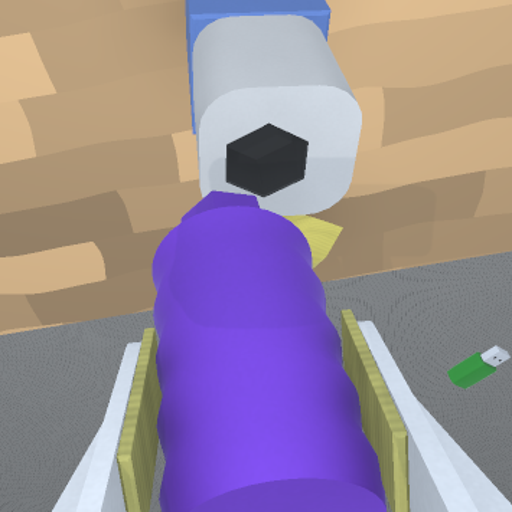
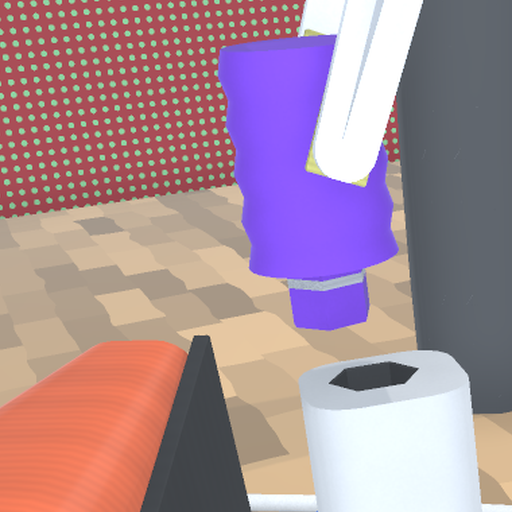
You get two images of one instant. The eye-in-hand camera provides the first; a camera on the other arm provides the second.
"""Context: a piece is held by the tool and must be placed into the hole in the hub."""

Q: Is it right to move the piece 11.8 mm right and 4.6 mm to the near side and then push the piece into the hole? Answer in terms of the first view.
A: Not yet. Swing the piece's back end 2 degrees left, pivoting on its tip. Turn it 16 degrees clockwise, as seen from its back end. Then make that move, and guide it straight in.

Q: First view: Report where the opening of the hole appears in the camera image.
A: (266, 162)

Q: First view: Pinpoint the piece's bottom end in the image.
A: (224, 220)

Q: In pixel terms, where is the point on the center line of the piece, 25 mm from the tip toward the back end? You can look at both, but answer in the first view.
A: (239, 309)

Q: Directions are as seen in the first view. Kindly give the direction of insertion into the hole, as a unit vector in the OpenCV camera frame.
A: [-0.06, -0.61, 0.79]

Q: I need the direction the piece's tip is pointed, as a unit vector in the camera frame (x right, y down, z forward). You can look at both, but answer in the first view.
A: [-0.10, -0.61, 0.79]

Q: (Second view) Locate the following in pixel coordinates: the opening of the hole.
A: (374, 375)

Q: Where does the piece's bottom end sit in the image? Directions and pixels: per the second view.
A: (333, 318)

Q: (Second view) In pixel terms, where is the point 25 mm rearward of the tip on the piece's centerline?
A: (318, 215)

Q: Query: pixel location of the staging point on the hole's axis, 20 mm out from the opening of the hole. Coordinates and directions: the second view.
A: (363, 293)

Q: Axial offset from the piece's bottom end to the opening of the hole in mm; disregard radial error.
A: 12.4 mm

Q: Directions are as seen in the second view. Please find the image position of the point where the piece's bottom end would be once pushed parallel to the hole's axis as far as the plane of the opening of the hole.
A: (339, 367)

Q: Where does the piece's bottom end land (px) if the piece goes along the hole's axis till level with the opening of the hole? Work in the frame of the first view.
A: (219, 185)
